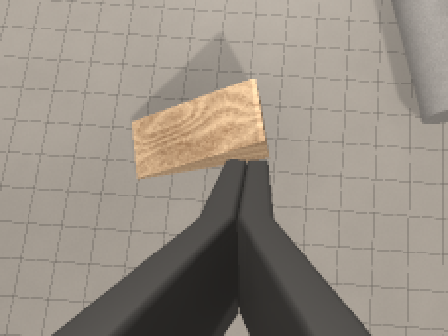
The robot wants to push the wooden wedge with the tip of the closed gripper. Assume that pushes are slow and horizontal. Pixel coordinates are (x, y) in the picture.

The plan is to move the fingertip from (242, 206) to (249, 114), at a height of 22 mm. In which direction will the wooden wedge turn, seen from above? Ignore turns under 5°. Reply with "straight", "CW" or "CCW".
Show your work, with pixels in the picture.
In the picture, it goes mostly up.
The center of mass is at (215, 131). Projected to the push's height, it's at (212, 126).
The push's line passes right of the center of mass.
Pushing up, right of the center of mass, turns it counterclockwise.
Answer: CCW
